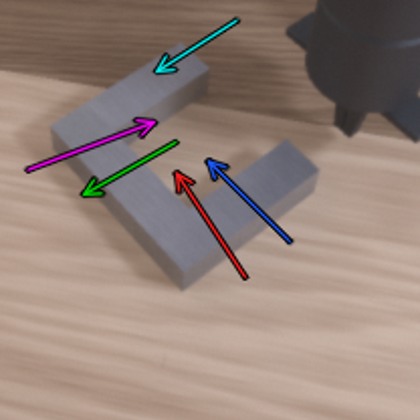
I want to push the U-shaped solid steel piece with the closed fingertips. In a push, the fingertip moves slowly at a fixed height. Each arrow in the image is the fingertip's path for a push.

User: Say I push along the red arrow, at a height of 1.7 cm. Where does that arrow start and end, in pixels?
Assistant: From (245, 277) to (176, 173)

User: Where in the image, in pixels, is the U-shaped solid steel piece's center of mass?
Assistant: (169, 167)

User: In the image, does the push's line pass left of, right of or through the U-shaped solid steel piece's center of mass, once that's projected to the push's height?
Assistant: Through it

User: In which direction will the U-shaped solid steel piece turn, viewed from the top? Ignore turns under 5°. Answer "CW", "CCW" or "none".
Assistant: none
